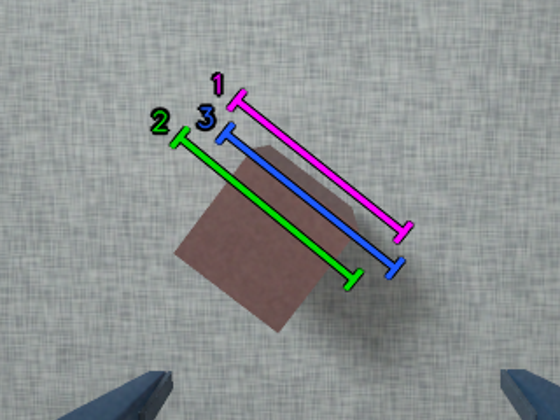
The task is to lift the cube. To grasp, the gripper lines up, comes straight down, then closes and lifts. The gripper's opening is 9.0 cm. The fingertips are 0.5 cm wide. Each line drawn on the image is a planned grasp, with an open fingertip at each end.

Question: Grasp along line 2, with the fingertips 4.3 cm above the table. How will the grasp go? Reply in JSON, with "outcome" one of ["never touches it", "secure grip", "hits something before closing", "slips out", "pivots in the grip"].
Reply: {"outcome": "secure grip"}
